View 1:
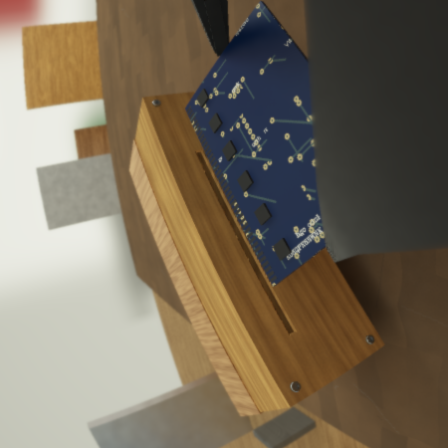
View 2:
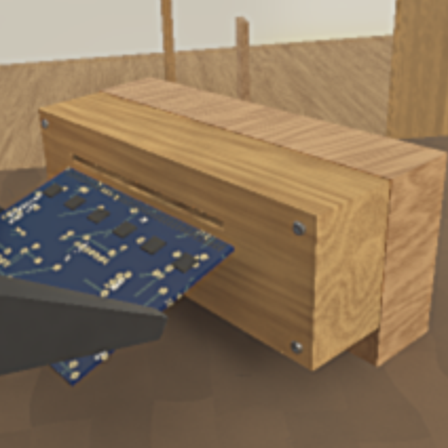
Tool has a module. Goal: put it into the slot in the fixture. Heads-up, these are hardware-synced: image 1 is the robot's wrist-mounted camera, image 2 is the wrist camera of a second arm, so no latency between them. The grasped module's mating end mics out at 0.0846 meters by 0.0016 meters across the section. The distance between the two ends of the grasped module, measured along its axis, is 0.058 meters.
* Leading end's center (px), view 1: [223, 188]
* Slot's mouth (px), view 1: [240, 235]
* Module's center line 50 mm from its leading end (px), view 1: [303, 94]
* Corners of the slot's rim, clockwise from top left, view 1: [198, 154], [202, 153], [292, 327], [288, 330]
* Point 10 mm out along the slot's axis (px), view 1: [248, 223]
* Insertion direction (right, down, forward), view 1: [-0.43, 0.58, 0.69]
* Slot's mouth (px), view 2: [137, 187]
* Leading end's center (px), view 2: [141, 202]
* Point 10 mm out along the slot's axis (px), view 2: [114, 195]
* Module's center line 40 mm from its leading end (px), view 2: [42, 275]
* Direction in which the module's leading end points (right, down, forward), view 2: [0.73, -0.54, 0.41]
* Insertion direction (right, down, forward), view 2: [0.78, -0.30, 0.54]
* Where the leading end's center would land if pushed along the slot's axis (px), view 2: [166, 192]
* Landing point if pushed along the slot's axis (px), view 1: [216, 202]
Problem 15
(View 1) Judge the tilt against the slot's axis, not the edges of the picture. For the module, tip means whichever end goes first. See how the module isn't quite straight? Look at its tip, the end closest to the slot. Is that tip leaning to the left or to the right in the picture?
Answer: Left
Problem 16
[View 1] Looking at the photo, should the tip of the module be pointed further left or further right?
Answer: It should be pointed further right.
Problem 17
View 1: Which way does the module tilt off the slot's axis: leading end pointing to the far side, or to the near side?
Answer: Near side
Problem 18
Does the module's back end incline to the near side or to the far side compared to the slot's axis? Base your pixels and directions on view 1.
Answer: Far side
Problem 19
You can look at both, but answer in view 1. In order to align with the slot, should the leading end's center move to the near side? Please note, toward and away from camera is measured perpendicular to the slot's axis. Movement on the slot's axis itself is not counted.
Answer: Yes
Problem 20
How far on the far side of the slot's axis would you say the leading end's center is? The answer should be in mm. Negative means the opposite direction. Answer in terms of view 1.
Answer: +8.2
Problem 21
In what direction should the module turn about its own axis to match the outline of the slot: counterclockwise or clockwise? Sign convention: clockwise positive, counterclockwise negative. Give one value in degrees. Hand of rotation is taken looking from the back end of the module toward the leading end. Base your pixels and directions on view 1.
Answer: -1
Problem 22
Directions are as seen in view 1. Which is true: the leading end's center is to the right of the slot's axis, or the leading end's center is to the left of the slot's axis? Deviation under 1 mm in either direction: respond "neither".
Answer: Left
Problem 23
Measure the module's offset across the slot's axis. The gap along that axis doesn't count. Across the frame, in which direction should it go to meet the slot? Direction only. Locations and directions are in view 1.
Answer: right
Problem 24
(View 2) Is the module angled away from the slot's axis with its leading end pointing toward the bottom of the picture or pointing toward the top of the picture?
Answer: Up
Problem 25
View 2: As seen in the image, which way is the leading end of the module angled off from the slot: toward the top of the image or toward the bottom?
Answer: top
